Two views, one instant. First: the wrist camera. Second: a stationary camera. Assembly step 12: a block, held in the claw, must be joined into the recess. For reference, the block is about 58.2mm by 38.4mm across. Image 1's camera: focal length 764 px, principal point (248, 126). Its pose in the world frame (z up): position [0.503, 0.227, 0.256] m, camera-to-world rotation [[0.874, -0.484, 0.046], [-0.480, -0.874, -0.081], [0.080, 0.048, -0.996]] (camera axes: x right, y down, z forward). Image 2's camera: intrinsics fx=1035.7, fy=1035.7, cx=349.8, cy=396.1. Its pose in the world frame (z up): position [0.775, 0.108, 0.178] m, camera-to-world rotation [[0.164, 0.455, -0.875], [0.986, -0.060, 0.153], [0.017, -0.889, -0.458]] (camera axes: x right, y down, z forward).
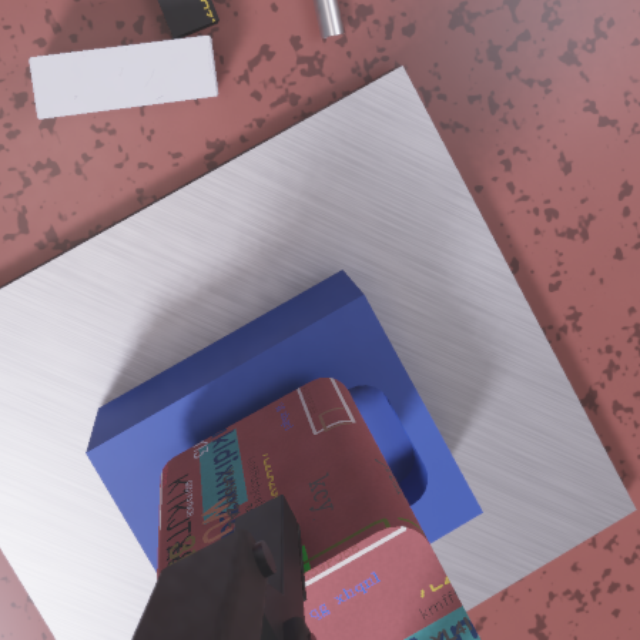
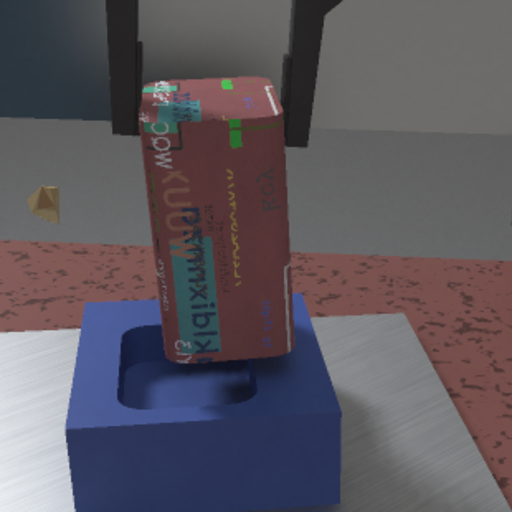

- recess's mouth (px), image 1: (317, 484)
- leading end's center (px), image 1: (275, 475)
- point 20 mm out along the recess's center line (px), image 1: (330, 522)
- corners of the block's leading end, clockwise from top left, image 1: (150, 469), (336, 367), (396, 481), (215, 582)
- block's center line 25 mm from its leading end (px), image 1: (288, 529)
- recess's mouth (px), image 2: (186, 361)
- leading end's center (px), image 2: (227, 321)
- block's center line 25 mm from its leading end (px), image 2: (221, 245)
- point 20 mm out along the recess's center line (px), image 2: (182, 301)
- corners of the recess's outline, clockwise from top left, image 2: (122, 326), (244, 320), (260, 402), (115, 411)
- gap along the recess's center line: 9.6 mm
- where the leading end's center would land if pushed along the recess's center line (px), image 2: (228, 348)
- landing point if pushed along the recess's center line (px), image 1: (271, 459)
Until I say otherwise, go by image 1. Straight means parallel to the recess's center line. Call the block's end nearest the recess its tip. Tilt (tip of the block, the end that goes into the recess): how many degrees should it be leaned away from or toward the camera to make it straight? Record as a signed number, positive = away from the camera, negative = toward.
2.1°
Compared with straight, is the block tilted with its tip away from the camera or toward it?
It's tilted with its tip toward the camera.
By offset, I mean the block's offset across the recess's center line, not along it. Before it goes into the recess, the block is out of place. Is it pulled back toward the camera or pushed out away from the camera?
Pulled back
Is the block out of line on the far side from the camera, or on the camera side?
On the camera side, 11.4 mm.
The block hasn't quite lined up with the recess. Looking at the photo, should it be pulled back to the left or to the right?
It should be pulled back to the right.
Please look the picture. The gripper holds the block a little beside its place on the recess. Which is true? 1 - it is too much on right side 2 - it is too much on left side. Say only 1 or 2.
2
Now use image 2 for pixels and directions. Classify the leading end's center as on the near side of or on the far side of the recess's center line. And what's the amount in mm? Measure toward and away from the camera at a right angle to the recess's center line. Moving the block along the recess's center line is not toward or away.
far side, 8.3 mm
